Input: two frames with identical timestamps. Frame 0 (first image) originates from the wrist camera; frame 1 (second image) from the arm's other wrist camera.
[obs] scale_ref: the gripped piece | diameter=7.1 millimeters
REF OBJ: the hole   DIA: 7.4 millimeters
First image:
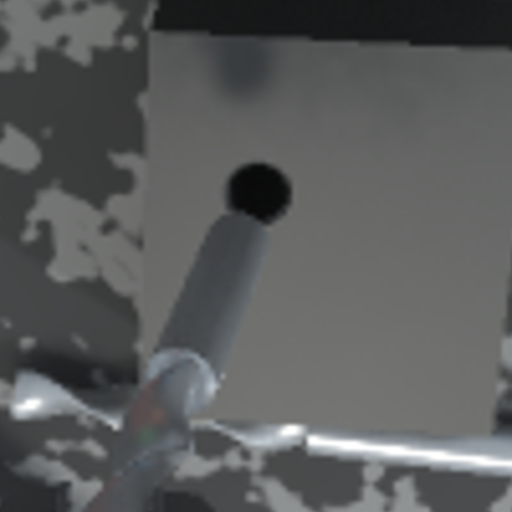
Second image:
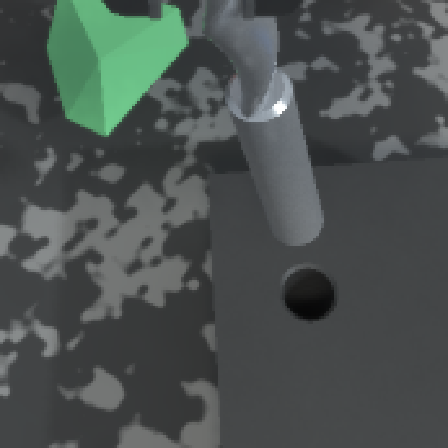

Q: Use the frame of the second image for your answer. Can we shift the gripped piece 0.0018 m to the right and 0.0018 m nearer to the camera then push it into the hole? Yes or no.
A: No. Swing the gripped piece's rear end 7° to the right and 2° further from the camera, pivoting on its leading end. Then make that move, and push it straight in.
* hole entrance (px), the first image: (257, 193)
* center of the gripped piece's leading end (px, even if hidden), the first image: (239, 239)
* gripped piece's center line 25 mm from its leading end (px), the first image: (195, 345)
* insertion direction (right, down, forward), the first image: [0.07, -0.39, 0.92]
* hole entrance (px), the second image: (308, 291)
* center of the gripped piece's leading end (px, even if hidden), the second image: (296, 221)
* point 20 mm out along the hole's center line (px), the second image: (310, 229)
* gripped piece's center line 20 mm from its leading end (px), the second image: (275, 148)
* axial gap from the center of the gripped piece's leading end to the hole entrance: 0.0182 m
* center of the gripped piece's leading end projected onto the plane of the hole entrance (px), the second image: (296, 278)
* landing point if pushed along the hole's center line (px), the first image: (245, 177)
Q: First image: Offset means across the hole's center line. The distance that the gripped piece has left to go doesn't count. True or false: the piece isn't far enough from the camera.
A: True
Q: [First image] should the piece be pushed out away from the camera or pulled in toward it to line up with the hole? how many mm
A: pushed out away from the camera, 2.0 mm
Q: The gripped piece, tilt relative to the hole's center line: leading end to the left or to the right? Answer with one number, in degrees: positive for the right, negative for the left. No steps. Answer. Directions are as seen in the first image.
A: 7
